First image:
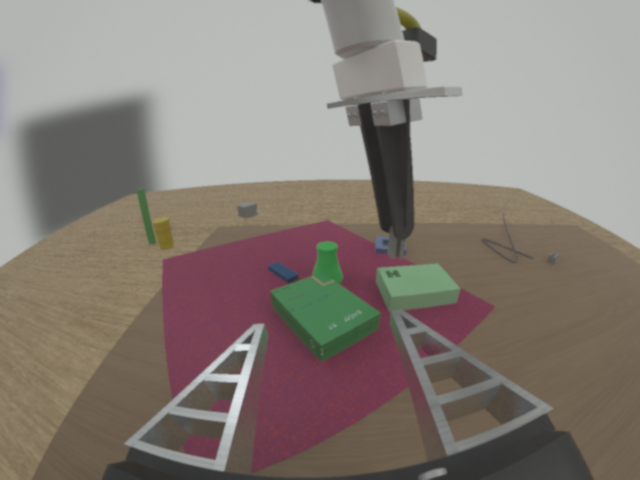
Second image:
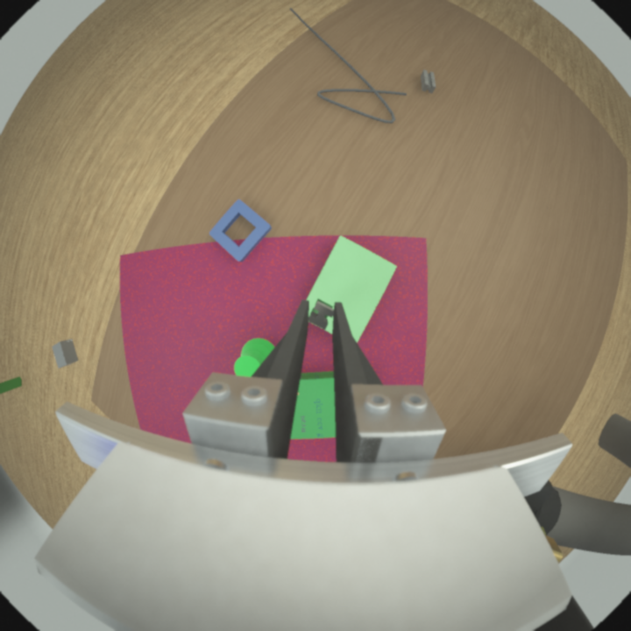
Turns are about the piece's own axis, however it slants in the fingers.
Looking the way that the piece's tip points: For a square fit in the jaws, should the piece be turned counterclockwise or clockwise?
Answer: Counterclockwise
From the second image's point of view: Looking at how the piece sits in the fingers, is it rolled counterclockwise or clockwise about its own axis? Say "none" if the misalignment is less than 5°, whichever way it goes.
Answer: Clockwise
